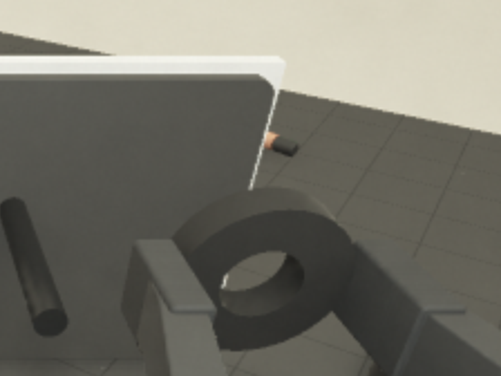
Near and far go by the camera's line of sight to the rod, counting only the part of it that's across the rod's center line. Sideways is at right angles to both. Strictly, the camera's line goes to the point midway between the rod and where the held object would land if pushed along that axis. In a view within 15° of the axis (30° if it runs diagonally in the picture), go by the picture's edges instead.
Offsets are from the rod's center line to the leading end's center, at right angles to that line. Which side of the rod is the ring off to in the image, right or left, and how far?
Right, 42.0 mm

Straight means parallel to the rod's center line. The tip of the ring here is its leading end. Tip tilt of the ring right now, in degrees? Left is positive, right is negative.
-2°

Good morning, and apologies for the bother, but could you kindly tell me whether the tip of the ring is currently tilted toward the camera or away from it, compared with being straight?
Toward
